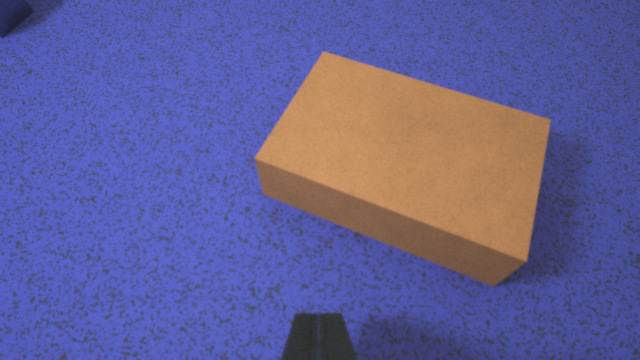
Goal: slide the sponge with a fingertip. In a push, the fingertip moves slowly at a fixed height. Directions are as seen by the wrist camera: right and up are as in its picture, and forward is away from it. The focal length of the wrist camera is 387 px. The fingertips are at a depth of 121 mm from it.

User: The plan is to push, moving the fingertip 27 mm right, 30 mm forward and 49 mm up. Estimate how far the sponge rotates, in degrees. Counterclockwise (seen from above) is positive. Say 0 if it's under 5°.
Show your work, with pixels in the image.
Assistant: The push goes from (318, 344) to (388, 186).
In the image, it goes mostly up.
The center of mass is at (401, 158). Projected to the push's height, it's at (403, 151).
The push's line passes through the center of mass.
Pushing up, through the center of mass, slides it with almost no turn.
Answer: 0

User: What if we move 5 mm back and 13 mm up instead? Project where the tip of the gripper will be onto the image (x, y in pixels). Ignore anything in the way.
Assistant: (318, 307)

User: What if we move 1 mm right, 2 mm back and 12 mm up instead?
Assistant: (321, 309)

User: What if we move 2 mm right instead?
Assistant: (326, 344)

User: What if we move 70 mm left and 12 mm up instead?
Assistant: (95, 306)
